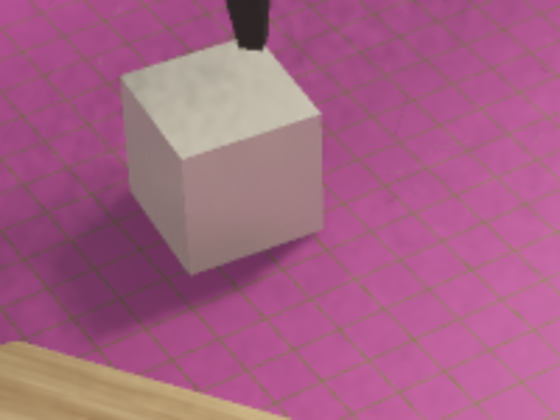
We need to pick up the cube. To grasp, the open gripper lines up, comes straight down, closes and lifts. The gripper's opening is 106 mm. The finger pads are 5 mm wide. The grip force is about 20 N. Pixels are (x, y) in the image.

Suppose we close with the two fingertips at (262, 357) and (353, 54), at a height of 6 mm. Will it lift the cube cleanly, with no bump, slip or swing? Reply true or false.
false
